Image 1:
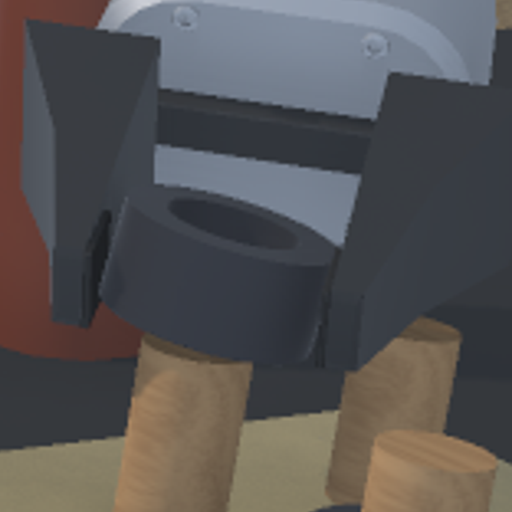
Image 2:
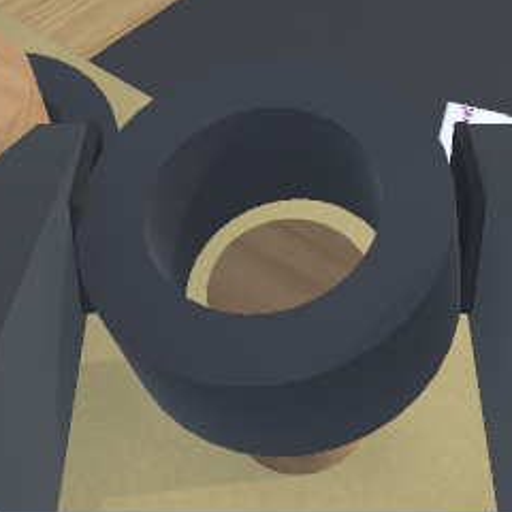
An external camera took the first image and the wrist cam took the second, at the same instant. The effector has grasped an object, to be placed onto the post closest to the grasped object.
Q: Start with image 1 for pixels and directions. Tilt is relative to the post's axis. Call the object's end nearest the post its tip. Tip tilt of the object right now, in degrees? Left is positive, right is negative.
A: +7°

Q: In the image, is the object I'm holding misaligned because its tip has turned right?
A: No

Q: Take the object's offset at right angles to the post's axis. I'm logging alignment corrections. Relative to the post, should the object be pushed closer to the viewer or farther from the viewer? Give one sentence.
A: It should be pushed closer to the viewer.
